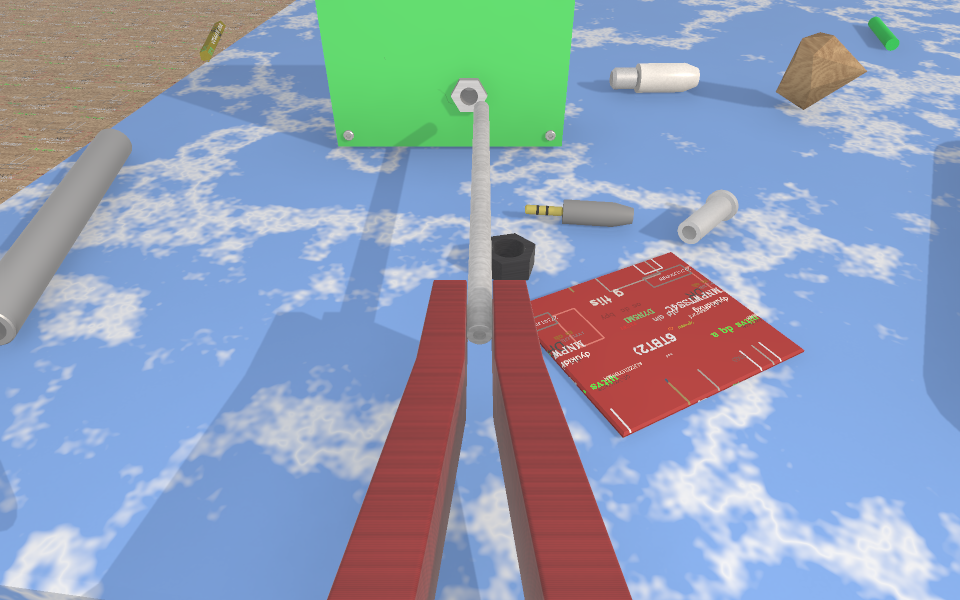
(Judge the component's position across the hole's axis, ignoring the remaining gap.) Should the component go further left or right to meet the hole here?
left
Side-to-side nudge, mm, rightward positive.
-5.2 mm
